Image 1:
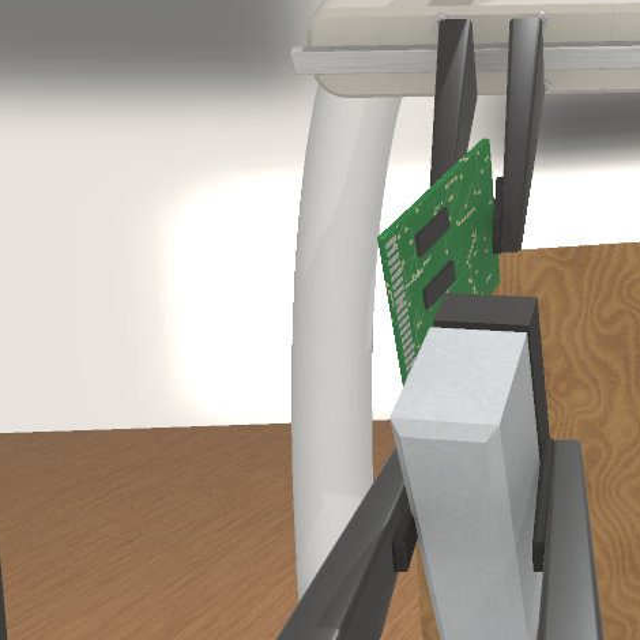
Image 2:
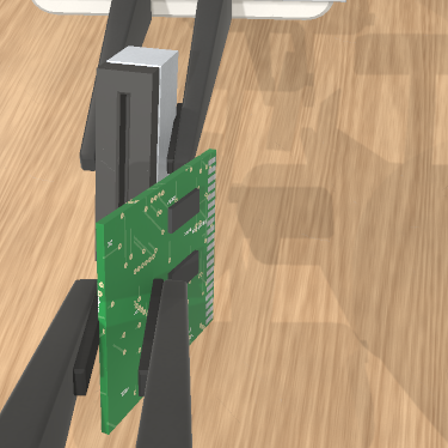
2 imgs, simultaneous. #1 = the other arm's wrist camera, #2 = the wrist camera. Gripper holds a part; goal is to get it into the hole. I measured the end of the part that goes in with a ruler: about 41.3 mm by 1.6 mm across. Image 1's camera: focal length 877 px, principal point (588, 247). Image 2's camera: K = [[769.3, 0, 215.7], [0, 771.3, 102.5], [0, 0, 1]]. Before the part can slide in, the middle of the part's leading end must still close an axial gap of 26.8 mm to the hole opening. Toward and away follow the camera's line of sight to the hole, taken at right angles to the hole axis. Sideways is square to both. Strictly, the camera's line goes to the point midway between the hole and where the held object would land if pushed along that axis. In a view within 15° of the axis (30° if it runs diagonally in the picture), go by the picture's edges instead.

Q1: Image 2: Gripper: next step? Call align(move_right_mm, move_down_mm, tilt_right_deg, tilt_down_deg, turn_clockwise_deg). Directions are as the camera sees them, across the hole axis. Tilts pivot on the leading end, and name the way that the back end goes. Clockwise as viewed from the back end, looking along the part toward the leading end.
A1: align(-29.3, -3.0, 15, 1, 2)
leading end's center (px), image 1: (394, 321)
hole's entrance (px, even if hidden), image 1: (506, 420)
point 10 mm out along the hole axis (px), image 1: (518, 381)
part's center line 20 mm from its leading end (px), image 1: (443, 268)
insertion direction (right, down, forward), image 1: [-0.13, 0.56, -0.82]
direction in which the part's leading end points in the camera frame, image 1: [-0.38, 0.53, -0.76]
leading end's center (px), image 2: (211, 236)
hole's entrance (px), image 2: (122, 171)
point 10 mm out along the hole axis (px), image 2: (110, 186)
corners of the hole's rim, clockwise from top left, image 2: (119, 94), (127, 95), (125, 244), (117, 243)
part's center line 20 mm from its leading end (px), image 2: (168, 274)
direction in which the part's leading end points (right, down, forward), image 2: [0.43, -0.23, 0.87]
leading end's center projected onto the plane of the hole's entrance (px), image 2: (232, 190)
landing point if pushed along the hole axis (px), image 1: (347, 414)
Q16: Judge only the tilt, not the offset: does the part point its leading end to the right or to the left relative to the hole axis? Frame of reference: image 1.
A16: left
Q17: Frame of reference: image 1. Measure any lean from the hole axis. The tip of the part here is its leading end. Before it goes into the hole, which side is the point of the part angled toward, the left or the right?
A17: It's angled toward the left.
